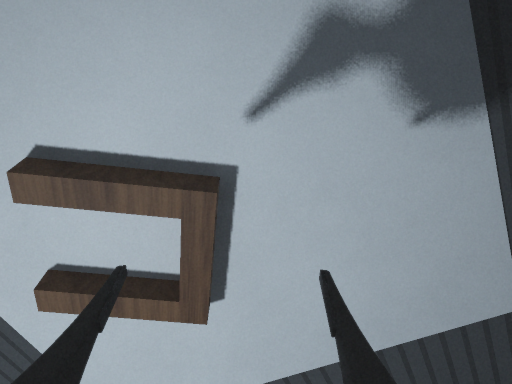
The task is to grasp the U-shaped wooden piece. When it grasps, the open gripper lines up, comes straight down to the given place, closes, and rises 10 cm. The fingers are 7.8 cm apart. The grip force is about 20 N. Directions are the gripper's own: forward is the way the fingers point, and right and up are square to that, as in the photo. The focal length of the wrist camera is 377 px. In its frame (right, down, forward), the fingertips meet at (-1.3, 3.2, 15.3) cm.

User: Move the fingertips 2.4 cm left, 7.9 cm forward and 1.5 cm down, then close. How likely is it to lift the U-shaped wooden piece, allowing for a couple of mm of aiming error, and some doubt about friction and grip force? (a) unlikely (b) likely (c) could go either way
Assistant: a

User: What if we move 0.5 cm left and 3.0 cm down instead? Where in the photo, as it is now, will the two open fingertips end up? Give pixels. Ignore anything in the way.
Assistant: (125, 321) and (300, 324)

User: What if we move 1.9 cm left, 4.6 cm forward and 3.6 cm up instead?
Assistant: (105, 142) and (272, 147)
